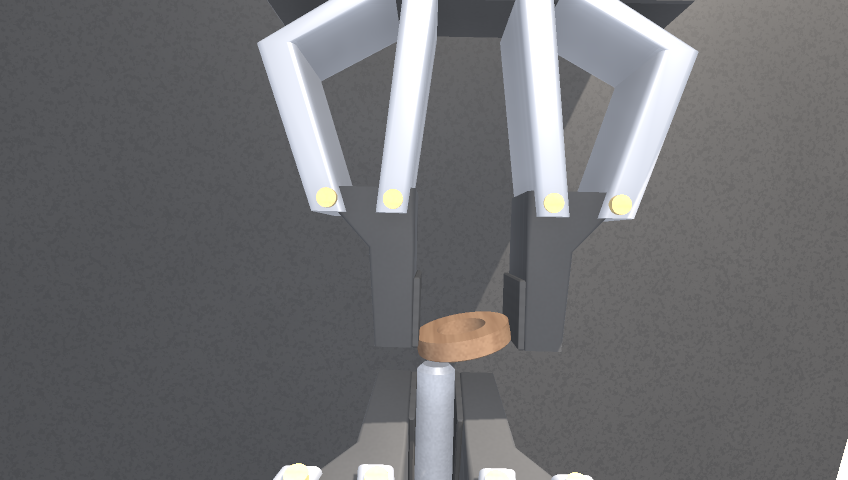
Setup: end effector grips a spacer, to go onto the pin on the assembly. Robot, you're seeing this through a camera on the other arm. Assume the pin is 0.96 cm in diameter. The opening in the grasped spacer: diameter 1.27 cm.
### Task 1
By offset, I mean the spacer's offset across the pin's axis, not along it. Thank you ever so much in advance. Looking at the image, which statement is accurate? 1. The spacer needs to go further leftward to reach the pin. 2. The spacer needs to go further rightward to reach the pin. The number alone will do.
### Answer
1
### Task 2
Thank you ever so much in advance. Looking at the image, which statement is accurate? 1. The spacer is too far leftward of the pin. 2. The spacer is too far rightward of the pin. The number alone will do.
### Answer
2
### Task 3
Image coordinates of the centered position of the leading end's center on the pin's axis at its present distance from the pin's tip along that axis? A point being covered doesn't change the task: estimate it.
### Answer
[436, 346]
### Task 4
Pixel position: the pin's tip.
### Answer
[436, 363]
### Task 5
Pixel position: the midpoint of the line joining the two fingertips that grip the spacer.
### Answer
[464, 338]
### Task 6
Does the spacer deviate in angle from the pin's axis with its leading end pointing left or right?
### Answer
right
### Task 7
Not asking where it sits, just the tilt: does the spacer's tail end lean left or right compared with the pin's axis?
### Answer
left
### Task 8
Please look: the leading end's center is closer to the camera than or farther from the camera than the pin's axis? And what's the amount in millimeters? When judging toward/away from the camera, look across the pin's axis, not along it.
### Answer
3.5 mm farther
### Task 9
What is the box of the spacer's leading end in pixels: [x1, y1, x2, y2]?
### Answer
[418, 328, 511, 363]
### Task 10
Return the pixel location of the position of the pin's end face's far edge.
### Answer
[436, 359]
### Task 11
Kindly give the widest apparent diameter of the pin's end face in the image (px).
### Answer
27
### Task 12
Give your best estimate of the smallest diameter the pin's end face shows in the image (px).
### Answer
8
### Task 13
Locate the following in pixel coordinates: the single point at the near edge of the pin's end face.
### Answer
[435, 367]
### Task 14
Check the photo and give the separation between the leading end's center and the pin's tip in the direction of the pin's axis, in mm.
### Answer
4.4
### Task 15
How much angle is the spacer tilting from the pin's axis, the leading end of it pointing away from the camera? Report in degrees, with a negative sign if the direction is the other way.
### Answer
6
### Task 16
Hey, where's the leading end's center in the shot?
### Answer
[464, 344]
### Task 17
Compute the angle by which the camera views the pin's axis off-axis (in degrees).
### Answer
74
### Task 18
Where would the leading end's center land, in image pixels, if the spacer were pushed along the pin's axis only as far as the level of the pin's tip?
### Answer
[463, 361]
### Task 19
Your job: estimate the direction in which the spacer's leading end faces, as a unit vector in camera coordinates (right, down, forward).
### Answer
[0.19, 0.98, 0.09]
